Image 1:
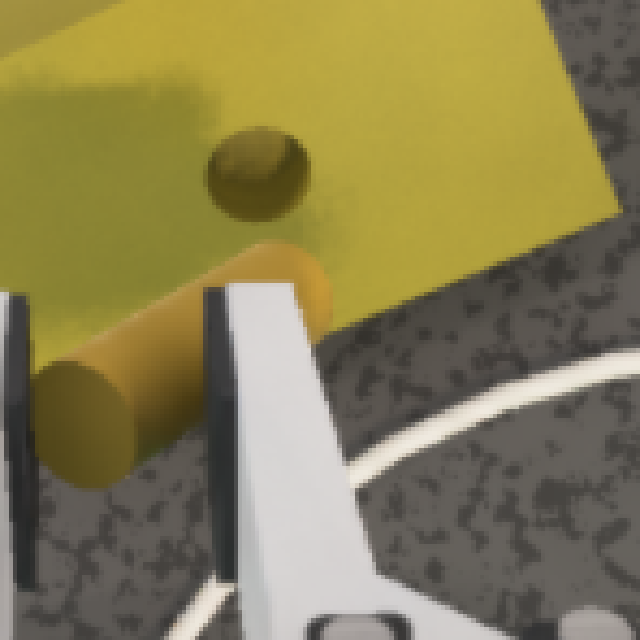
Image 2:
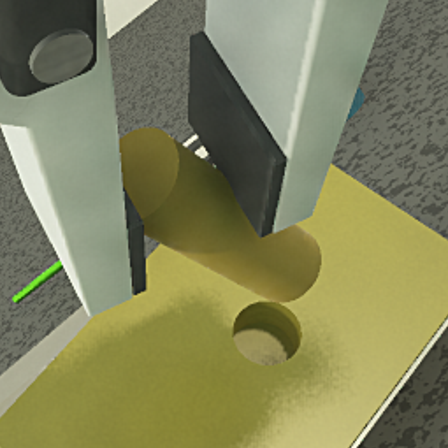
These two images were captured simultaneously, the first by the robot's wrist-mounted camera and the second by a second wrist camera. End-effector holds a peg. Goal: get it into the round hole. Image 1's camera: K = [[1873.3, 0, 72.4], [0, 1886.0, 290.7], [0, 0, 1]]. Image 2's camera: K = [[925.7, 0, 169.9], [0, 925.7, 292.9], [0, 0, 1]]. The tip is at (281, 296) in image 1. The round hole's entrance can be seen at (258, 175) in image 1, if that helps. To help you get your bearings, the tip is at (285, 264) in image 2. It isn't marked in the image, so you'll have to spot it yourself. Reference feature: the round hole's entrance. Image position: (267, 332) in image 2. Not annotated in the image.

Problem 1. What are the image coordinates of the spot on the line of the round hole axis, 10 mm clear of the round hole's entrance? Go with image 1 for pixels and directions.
(266, 216)

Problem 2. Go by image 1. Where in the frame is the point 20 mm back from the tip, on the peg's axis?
(184, 358)

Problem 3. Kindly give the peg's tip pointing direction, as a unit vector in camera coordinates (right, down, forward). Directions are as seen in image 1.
[0.55, -0.29, 0.79]

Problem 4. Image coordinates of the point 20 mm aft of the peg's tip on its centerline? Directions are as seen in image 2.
(217, 223)

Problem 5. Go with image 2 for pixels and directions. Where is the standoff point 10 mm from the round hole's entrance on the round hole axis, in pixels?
(272, 310)

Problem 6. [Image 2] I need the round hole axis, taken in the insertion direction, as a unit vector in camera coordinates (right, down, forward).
[0.00, 0.41, 0.91]

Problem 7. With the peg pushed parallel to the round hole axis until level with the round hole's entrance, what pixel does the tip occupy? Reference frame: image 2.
(267, 333)

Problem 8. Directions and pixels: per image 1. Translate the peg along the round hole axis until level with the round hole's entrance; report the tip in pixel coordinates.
(259, 176)

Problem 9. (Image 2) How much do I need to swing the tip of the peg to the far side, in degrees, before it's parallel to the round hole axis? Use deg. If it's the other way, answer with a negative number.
-16

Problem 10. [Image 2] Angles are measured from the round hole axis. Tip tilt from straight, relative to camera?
16° away from the camera.

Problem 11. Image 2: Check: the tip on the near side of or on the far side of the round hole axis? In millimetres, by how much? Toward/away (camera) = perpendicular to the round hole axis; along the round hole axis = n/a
0.0 mm

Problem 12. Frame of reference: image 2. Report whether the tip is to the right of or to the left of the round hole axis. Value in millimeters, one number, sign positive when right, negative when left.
0.1

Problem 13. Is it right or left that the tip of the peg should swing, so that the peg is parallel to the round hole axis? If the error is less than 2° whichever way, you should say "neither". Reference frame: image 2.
Left

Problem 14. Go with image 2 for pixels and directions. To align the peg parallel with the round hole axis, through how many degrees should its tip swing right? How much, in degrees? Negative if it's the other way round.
-31
